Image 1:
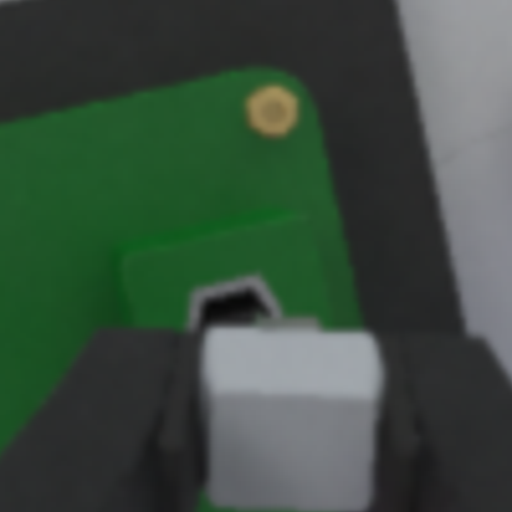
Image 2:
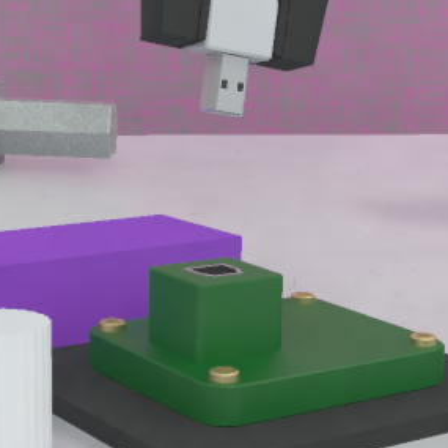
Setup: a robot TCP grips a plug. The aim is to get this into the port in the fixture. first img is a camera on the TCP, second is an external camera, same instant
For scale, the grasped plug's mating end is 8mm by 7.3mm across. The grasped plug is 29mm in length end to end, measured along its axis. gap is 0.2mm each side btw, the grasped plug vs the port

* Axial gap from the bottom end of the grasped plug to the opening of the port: 33.5 mm
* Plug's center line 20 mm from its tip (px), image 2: (235, 17)
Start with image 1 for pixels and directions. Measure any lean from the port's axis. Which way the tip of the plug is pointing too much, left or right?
It points too much to the right.
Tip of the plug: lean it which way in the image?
Left
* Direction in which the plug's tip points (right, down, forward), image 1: [-0.03, -0.21, 0.98]
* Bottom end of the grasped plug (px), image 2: (222, 113)
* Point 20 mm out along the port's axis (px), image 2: (217, 177)
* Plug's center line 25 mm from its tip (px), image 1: (290, 436)
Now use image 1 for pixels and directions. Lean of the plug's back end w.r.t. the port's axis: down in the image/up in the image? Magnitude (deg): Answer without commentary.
Down, 7 deg
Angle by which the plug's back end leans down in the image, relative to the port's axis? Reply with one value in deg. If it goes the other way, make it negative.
7
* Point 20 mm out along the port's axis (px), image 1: (265, 349)
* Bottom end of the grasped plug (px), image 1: (285, 354)
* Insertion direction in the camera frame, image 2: [-0.04, 0.97, 0.23]
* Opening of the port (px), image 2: (215, 270)
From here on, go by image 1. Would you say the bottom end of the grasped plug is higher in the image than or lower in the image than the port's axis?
Higher
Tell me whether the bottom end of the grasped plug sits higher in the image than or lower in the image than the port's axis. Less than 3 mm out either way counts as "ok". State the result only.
ok
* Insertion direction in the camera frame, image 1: [-0.19, -0.08, 0.98]
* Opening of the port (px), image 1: (235, 326)
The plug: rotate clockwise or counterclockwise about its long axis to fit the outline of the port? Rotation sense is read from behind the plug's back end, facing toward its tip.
Counterclockwise
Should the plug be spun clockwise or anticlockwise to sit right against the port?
anticlockwise
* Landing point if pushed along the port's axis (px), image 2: (220, 271)
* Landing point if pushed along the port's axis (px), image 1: (231, 314)
